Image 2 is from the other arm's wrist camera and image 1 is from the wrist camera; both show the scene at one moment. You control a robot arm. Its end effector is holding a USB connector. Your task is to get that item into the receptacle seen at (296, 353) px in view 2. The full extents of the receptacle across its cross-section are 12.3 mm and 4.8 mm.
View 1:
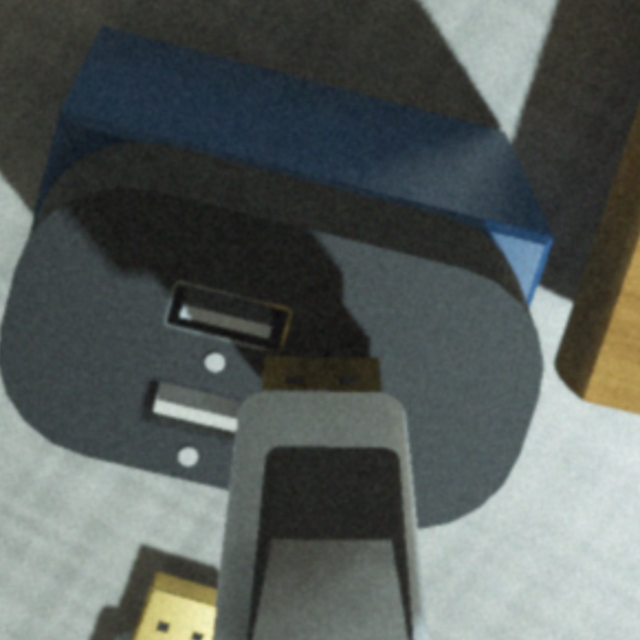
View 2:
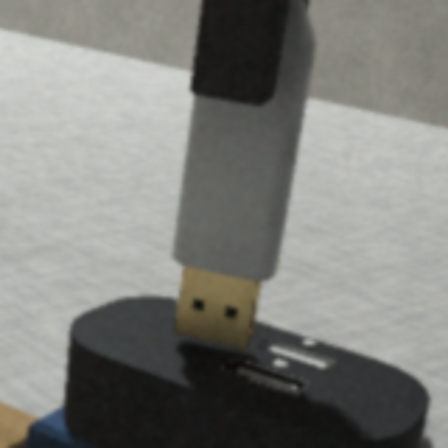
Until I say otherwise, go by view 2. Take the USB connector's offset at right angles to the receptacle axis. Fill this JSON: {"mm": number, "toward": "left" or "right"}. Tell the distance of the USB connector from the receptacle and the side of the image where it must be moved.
{"mm": 13.5, "toward": "right"}
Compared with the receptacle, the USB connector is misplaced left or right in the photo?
Left
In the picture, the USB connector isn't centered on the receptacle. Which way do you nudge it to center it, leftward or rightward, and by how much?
Rightward, 13.5 mm
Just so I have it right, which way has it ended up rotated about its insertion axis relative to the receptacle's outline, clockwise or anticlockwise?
Anticlockwise
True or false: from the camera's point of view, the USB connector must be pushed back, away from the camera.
True
